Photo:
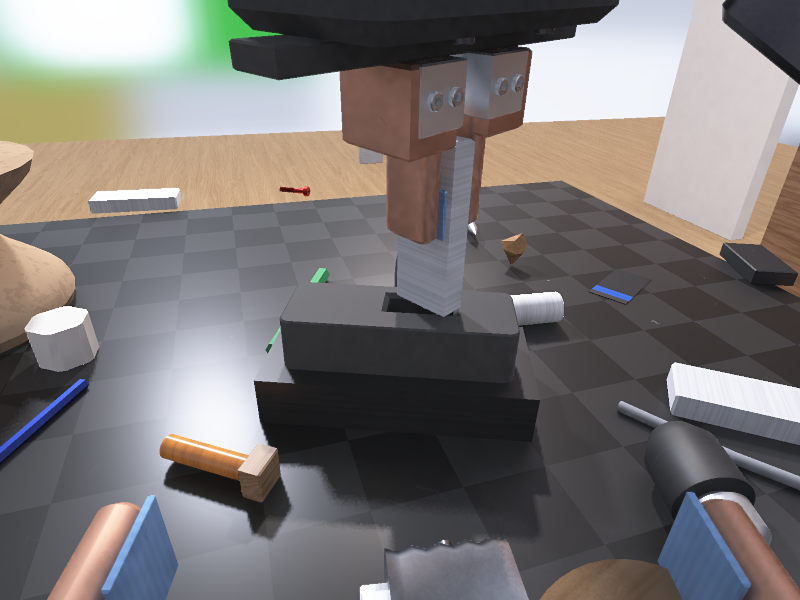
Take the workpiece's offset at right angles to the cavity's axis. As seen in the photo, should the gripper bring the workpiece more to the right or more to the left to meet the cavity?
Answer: It should bring it more to the left.
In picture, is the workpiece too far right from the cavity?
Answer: Yes
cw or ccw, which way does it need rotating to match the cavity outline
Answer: ccw
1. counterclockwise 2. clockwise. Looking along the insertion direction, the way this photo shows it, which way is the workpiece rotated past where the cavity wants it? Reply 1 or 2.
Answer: 2
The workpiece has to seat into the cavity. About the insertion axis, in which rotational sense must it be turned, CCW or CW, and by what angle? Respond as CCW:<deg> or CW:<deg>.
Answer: CCW:39
